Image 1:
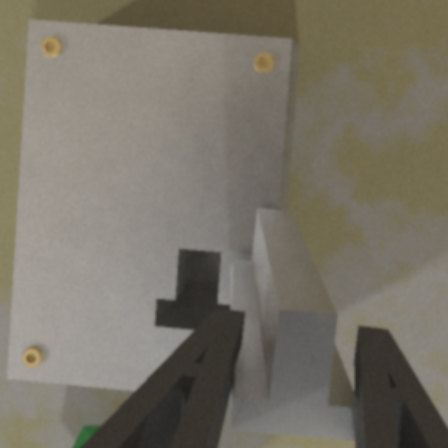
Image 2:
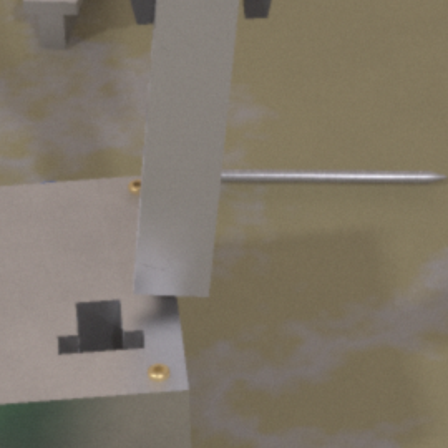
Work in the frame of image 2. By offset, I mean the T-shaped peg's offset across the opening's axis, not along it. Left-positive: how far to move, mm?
15.0 mm

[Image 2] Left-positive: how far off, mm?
-15.0 mm

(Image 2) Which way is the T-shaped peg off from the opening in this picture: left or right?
right

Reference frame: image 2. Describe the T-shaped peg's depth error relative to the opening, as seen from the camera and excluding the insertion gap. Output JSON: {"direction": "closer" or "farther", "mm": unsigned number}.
{"direction": "farther", "mm": 12.0}

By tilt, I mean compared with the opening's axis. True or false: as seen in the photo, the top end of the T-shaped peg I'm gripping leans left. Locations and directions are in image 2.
False

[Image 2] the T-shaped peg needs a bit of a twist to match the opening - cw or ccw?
ccw
